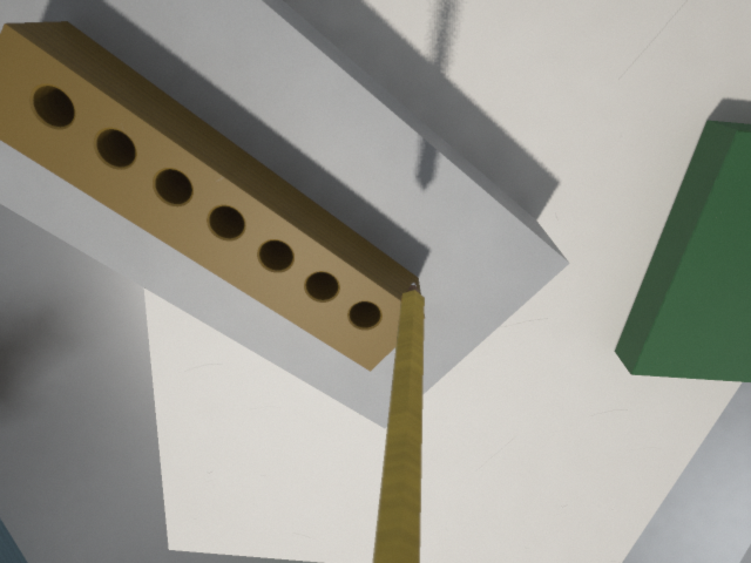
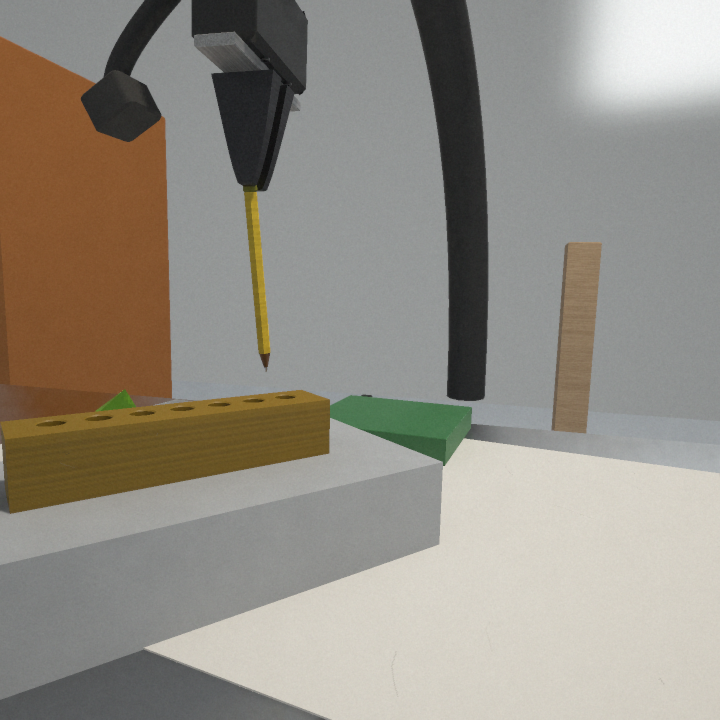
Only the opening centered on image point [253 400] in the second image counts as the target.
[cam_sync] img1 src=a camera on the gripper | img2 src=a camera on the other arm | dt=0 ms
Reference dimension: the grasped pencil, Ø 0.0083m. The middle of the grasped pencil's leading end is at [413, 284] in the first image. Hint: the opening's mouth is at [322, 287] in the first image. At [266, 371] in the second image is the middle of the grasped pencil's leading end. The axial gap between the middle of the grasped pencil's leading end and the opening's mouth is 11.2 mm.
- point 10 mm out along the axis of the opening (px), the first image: [319, 300]
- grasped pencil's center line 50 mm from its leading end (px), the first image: [407, 371]
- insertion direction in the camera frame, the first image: [-0.01, -0.49, 0.87]
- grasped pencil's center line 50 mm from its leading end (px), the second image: [259, 292]
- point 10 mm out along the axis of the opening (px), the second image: [253, 383]
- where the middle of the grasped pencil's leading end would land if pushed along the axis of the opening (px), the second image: [266, 388]
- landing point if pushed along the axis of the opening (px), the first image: [411, 269]
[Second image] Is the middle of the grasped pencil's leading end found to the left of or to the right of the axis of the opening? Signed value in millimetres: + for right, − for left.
+7.7
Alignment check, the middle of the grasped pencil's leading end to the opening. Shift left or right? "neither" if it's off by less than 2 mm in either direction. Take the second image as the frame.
left
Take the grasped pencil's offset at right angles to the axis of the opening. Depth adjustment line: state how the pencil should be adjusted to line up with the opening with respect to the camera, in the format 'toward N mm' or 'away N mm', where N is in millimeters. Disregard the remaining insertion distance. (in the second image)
toward 33.3 mm
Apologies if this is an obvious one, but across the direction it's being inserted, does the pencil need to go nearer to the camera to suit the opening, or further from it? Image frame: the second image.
nearer
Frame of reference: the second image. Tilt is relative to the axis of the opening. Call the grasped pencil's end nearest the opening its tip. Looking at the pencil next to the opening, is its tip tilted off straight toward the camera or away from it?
Its tip is tilted off away from the camera.
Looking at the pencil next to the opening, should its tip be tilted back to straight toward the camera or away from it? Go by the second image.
Its tip should be tilted back toward the camera.
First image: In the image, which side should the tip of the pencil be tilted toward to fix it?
Left
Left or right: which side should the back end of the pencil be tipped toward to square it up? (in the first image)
Right
